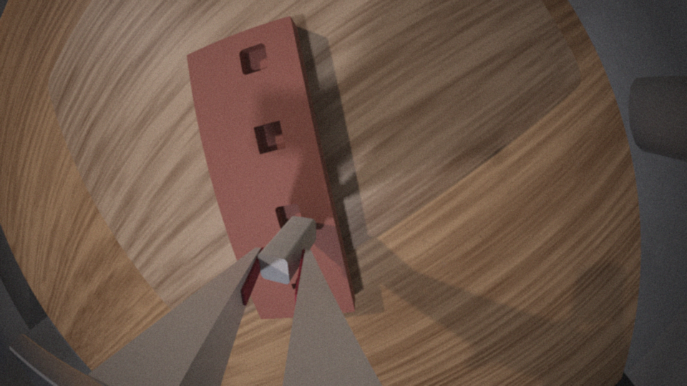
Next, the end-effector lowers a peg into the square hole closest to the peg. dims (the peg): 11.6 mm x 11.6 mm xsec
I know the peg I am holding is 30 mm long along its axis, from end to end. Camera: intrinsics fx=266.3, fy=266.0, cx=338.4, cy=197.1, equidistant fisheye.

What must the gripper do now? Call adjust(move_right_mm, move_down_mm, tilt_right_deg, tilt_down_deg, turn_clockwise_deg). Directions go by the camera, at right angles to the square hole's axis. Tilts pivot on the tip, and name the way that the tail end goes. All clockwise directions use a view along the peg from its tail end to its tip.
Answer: adjust(-8.4, -2.7, 11, -8, -14)

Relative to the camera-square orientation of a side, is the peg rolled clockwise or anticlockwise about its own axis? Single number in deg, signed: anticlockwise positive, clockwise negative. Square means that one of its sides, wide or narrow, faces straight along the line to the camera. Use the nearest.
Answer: +33
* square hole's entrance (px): [289, 217]
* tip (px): [303, 228]
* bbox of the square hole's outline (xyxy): [274, 203, 303, 230]
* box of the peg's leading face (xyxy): [290, 215, 316, 242]
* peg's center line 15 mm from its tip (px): [290, 247]
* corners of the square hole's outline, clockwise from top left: [274, 207], [297, 203], [303, 226], [280, 230]
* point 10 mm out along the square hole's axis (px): [283, 224]
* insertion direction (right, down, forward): [0.06, -0.25, 0.97]
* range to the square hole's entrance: 12.6 cm
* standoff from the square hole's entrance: 7.6 mm
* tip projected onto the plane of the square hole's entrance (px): [306, 223]
